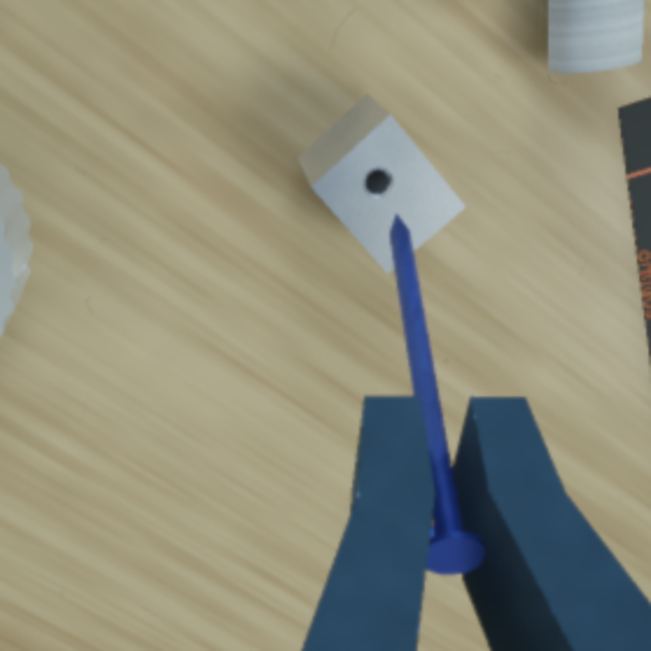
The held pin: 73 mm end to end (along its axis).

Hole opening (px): (378, 182)
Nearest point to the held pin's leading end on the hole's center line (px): (401, 214)
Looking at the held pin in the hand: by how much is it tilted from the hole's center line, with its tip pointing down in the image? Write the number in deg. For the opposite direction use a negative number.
-22
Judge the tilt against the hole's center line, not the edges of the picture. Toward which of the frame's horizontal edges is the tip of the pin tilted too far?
Toward the top edge
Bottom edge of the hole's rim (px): (377, 195)
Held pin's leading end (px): (396, 214)
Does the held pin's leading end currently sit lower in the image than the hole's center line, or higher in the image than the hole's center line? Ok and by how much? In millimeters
0.1 mm lower
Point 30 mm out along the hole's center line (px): (406, 221)
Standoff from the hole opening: 25.2 mm
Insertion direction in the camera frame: [-0.05, -0.46, 0.89]
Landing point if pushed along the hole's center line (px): (373, 183)
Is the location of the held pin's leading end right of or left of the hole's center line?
Left
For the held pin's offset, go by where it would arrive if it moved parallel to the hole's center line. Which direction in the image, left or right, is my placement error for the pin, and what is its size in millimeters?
Left, 0.9 mm
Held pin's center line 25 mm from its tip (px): (412, 309)
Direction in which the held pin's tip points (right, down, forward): [0.00, -0.76, 0.65]
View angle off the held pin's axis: 36 deg
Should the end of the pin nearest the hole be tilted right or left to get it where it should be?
left
